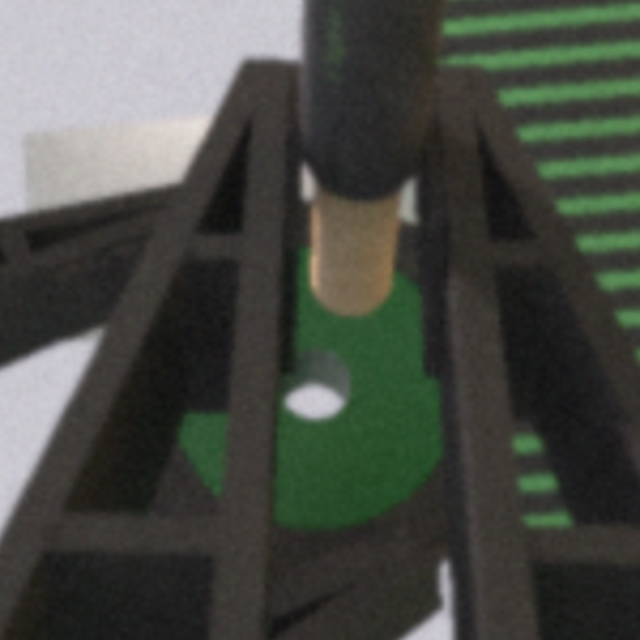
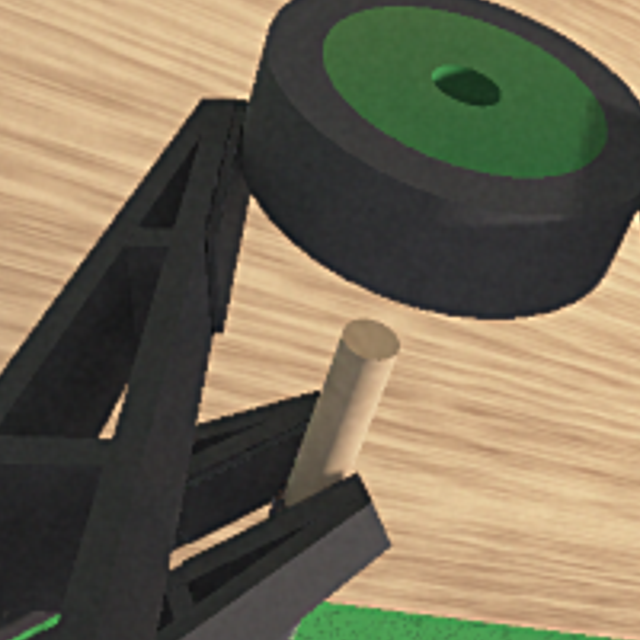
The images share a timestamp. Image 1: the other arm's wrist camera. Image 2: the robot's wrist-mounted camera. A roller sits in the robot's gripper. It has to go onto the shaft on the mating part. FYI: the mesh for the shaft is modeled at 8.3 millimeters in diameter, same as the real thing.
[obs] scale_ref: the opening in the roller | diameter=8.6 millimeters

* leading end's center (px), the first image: [315, 382]
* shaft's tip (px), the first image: [351, 278]
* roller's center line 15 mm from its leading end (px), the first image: [314, 417]
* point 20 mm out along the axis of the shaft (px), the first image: [346, 338]
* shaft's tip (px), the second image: [371, 339]
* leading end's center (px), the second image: [428, 188]
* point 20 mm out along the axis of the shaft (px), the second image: [413, 228]
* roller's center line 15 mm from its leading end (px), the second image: [465, 89]
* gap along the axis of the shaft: 30 mm
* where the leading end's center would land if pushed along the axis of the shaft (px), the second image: [364, 358]
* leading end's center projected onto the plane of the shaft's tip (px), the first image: [318, 300]
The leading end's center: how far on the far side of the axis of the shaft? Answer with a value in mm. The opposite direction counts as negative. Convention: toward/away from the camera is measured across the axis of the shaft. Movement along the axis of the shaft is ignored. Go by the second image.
-4
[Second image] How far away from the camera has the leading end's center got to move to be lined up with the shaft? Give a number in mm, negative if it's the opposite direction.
4
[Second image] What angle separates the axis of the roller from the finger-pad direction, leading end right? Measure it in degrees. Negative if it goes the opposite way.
-15.1
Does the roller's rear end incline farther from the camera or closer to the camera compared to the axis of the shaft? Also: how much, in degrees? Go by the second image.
closer, 0.1°
